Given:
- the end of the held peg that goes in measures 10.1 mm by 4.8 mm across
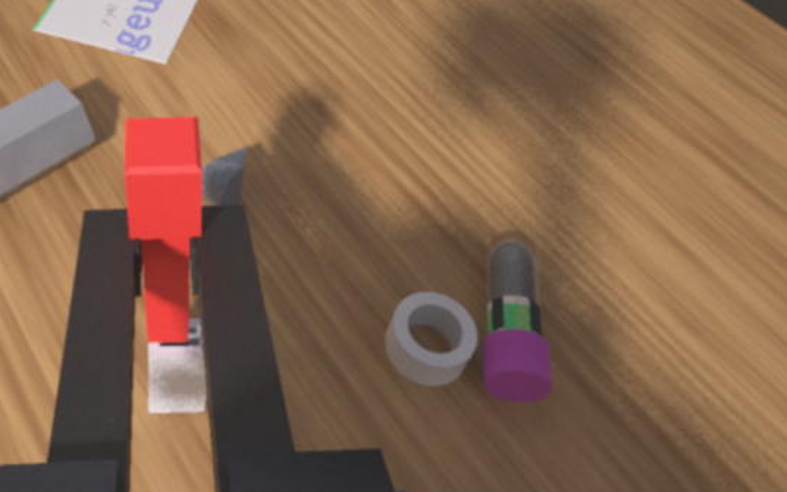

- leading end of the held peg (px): [168, 334]
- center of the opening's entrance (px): [180, 336]
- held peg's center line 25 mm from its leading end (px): [166, 278]
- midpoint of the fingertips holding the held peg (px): [165, 224]
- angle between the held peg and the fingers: 66°
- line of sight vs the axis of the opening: 28°
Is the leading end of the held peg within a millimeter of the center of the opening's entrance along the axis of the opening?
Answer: yes
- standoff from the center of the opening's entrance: 0 mm
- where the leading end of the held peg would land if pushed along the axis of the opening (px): [168, 334]
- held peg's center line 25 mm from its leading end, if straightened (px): [170, 279]
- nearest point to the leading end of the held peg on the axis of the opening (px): [180, 336]
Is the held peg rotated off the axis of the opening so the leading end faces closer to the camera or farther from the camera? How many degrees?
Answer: 1° closer
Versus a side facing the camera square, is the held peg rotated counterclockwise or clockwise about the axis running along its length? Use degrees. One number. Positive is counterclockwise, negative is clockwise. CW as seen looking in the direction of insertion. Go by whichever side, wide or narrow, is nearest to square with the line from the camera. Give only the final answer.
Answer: 0
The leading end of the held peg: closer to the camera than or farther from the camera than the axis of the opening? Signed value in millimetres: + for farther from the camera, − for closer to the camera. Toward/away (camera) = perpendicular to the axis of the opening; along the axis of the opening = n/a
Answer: 0
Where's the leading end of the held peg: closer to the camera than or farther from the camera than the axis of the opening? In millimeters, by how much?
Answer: 0 mm
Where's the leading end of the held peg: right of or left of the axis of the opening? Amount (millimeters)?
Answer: 3 mm left
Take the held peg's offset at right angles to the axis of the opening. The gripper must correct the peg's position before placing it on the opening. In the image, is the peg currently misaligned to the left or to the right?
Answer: To the left
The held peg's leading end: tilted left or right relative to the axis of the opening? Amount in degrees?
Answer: 2° right
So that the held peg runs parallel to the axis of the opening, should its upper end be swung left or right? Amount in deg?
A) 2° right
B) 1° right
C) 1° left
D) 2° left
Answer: A
